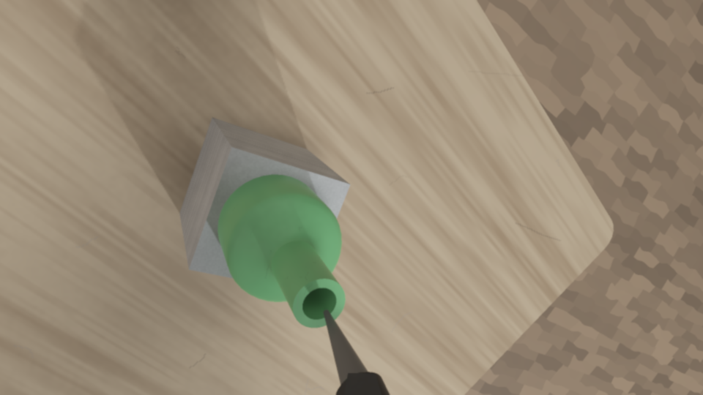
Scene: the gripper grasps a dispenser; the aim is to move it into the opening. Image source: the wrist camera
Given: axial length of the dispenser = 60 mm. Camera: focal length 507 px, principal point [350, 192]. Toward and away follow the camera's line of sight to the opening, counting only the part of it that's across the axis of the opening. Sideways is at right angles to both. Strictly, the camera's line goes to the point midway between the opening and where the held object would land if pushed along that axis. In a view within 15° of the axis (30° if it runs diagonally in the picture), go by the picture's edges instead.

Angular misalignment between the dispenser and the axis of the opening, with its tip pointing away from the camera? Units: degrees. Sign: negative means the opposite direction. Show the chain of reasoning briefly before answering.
If it were straight, the dispenser would be seen about 36° from end-on
It's seen about 48° from end-on
Its back end leans 48 - 36 = 12° further from the camera, so its tip points nearer to the camera
Answer: -12
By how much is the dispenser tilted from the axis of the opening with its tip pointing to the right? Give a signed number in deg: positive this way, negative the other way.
6
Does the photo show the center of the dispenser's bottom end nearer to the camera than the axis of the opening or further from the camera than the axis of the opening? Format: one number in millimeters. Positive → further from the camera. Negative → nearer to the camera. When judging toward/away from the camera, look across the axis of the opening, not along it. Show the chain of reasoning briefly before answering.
Tip at [326, 311], opening at [319, 303]
Gap along the axis ≈ 0.3 mm
Pushed straight in, it lands at [325, 311]
Its miss has a component of 9.4 px further from the camera
Scale that way ≈ 3.17 px/mm
Offset = 9.4 / 3.17 = 3.0 mm
Answer: 3.0
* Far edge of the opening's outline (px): [327, 316]
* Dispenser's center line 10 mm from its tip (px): [338, 340]
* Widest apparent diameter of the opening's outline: 36 px
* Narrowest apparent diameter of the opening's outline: 29 px
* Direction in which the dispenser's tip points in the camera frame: [-0.33, -0.51, 0.80]
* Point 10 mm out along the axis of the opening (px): [332, 324]
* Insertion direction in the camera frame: [-0.35, -0.30, 0.88]
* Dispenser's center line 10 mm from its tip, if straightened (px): [338, 332]
